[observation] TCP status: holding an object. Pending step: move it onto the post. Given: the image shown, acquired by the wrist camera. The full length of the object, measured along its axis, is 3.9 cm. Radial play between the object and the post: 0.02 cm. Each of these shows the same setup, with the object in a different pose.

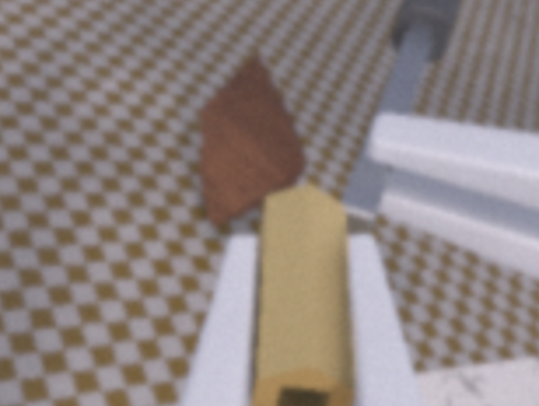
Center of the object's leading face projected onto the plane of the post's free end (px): [304, 211]
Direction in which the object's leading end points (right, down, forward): [0.02, -0.54, 0.84]

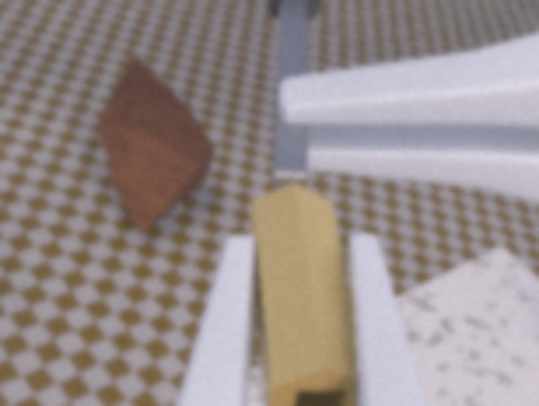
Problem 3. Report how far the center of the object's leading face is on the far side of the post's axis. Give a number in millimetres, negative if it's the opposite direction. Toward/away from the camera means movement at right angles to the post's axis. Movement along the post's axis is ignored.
-2.5
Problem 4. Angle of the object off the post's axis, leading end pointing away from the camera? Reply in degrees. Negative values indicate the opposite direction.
-1
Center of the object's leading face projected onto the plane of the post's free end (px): [290, 177]
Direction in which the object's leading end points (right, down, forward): [-0.10, -0.55, 0.83]

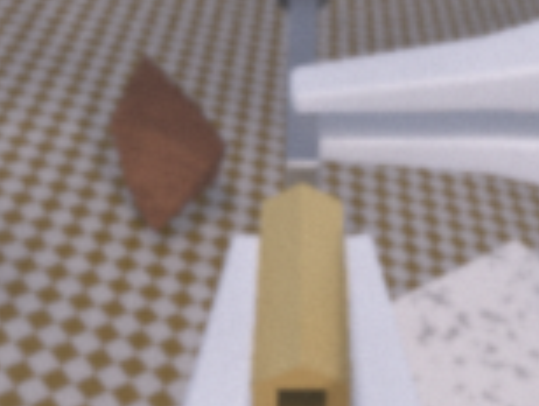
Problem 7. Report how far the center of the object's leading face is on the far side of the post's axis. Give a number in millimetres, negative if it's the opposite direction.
0.0
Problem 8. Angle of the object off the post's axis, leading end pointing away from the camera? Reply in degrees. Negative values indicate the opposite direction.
0
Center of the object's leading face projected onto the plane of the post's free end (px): [302, 177]
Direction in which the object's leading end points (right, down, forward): [0.02, -0.54, 0.84]

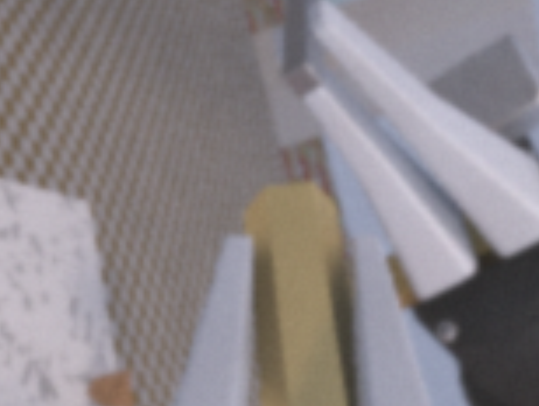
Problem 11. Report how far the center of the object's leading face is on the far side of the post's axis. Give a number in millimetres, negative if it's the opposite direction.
+1.8
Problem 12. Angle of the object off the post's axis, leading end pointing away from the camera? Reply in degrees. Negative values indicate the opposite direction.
-17
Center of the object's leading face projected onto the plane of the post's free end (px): [291, 90]
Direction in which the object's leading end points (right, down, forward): [-0.11, -0.75, 0.65]

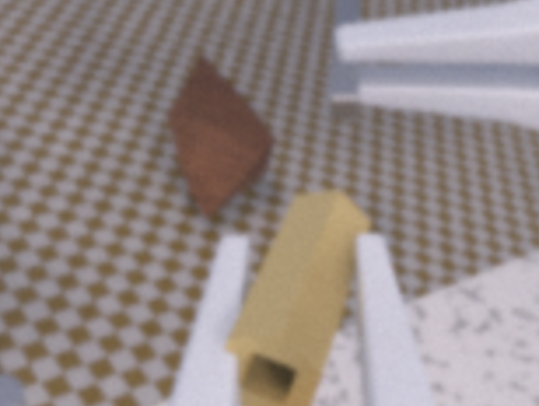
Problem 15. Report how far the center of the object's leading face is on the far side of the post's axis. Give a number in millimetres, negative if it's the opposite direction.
-3.5
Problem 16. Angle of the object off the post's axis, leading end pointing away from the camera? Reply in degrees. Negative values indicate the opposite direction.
+6
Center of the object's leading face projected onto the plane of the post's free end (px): [335, 95]
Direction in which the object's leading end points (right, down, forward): [0.24, -0.40, 0.88]

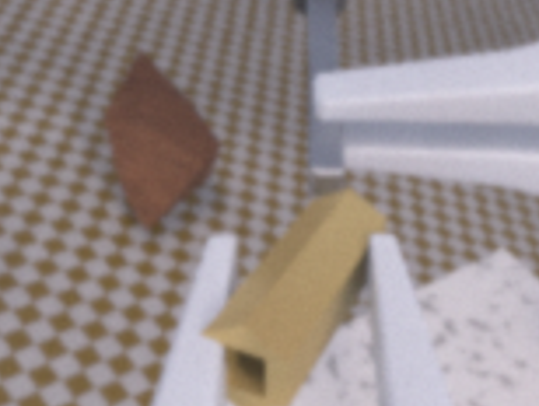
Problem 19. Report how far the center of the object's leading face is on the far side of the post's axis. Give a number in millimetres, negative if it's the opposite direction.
+0.6
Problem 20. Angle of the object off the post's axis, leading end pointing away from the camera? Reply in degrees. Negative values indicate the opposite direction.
+9
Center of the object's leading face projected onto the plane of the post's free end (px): [346, 187]
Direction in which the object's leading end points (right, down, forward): [0.42, -0.39, 0.82]

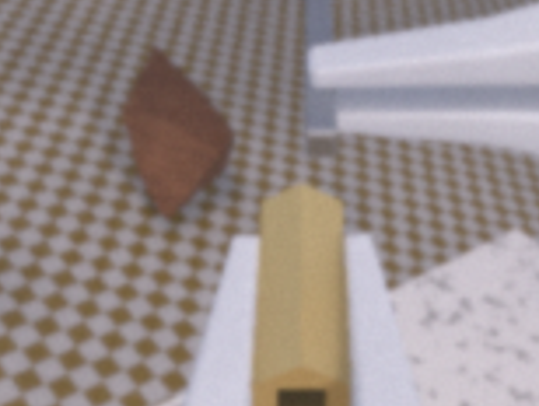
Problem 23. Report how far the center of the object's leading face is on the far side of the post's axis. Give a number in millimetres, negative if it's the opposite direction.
-2.5
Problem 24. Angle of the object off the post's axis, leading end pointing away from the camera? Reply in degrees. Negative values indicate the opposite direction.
0
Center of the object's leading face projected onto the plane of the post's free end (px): [302, 135]
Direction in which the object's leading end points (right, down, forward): [0.02, -0.54, 0.84]

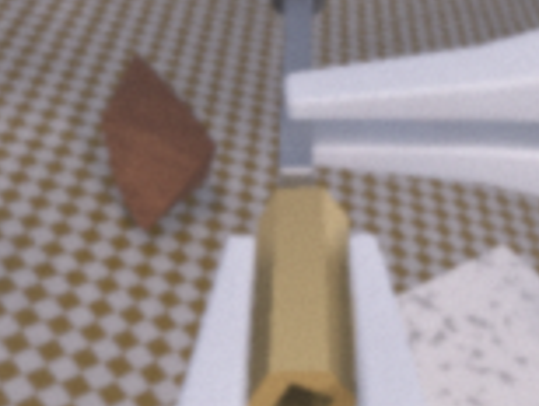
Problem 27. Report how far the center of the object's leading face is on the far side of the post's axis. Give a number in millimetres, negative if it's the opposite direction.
-1.1
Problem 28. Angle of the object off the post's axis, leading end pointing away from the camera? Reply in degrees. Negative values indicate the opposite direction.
0
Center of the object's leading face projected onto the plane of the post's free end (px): [302, 179]
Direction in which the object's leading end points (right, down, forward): [0.02, -0.54, 0.84]
